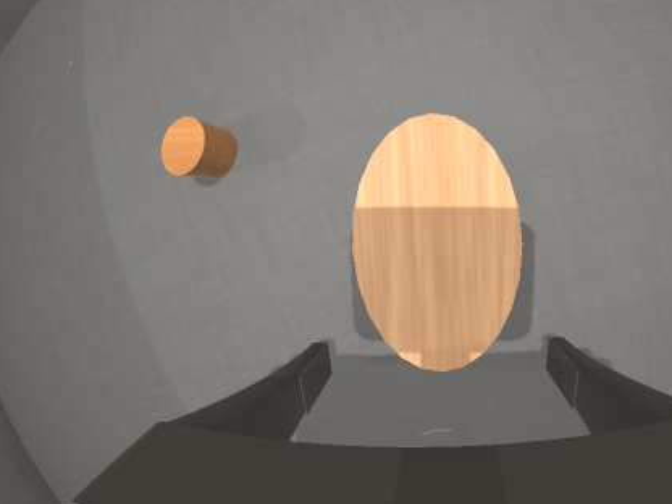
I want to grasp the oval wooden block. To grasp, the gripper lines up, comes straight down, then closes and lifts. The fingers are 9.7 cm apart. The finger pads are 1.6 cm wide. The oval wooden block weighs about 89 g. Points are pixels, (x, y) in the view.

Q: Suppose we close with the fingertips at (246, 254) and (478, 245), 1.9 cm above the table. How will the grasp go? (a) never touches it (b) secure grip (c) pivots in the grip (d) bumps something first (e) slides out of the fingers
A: d
